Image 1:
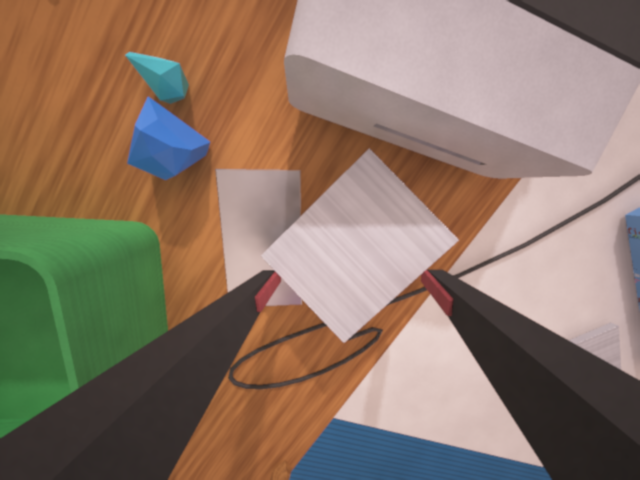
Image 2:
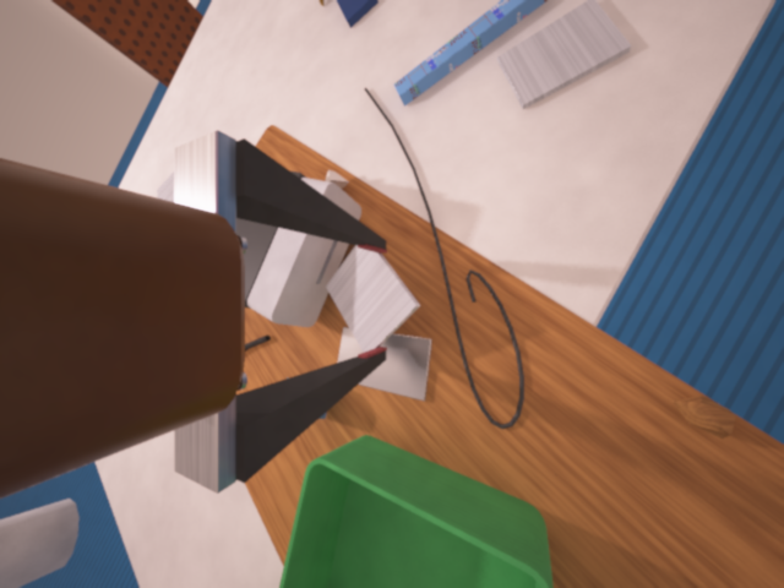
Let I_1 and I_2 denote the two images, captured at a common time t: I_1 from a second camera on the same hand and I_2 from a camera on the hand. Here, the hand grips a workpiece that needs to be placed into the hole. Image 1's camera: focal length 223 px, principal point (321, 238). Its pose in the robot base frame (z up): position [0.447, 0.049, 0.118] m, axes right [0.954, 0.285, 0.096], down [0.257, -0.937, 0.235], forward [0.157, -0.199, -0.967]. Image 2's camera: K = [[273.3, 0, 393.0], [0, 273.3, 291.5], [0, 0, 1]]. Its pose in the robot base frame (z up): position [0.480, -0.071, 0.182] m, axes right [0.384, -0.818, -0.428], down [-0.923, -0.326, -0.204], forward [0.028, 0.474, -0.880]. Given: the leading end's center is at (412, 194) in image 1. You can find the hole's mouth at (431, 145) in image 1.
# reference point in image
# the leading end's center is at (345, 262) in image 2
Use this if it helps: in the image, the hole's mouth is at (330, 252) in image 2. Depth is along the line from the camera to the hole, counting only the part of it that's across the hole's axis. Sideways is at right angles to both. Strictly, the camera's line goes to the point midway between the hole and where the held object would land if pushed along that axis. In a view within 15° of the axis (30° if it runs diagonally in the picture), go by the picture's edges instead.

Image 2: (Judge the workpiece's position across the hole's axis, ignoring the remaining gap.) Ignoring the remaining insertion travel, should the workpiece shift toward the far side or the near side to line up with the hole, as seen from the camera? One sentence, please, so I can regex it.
It should shift toward the far side.
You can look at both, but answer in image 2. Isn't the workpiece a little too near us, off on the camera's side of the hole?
Yes
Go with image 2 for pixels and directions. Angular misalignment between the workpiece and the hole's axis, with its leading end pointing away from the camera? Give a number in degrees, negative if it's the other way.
3
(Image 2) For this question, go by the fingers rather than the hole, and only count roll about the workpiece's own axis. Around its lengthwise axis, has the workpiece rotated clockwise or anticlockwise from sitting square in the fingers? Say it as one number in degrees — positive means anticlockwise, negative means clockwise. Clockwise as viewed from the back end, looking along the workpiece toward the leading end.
-3
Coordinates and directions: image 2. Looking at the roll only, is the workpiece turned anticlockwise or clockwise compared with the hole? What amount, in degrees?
anticlockwise, 14°
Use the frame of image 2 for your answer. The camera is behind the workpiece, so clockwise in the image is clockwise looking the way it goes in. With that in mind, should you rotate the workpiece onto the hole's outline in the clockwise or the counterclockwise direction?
Rotate it in the clockwise direction.
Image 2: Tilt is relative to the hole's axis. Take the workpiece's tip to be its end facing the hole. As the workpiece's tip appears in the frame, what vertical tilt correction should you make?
Tip tilted down
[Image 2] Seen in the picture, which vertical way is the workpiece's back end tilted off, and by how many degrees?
Down, 29°
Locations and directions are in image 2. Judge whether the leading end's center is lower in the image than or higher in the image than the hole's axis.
lower
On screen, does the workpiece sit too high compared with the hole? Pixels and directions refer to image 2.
No
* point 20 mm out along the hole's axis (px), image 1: (413, 192)
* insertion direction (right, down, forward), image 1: [0.29, -0.94, -0.20]
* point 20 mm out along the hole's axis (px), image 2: (349, 259)
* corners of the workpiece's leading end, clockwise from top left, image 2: (363, 234), (367, 235), (329, 286), (325, 286)
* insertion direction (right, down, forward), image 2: [-0.82, -0.33, 0.47]
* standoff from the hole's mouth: 21.7 mm
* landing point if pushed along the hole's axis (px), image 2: (324, 254)
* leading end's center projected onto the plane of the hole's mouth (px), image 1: (432, 140)
